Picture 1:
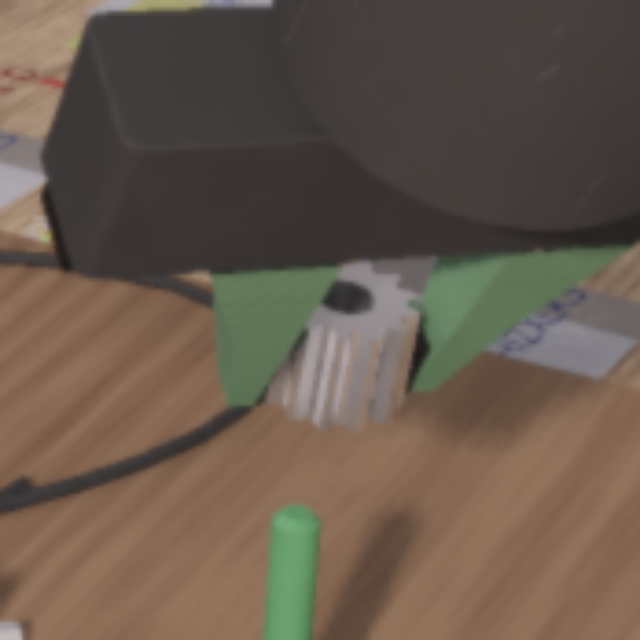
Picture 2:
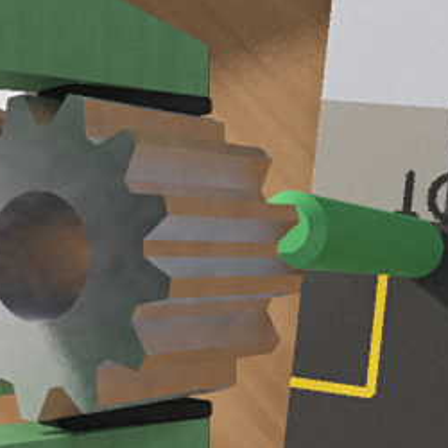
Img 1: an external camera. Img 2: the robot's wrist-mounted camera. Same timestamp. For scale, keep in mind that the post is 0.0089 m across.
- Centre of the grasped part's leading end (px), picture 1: (327, 388)
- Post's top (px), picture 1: (297, 512)
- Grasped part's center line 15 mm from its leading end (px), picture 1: (341, 317)
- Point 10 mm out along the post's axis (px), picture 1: (300, 462)
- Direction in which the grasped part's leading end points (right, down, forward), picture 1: [-0.11, 0.86, 0.50]
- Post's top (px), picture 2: (285, 228)
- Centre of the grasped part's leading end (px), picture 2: (182, 256)
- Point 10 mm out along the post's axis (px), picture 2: (246, 222)
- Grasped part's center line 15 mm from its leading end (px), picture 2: (72, 256)
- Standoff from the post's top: 24 mm
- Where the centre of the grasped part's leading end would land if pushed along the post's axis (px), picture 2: (286, 265)
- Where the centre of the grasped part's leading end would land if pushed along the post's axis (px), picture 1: (318, 509)
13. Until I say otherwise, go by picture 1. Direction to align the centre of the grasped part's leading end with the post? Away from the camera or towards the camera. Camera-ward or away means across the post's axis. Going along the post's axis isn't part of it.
Towards
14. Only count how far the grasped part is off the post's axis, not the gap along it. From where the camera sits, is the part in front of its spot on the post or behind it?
behind
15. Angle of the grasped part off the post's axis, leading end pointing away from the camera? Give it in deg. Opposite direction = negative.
6
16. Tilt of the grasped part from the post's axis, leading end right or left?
Left
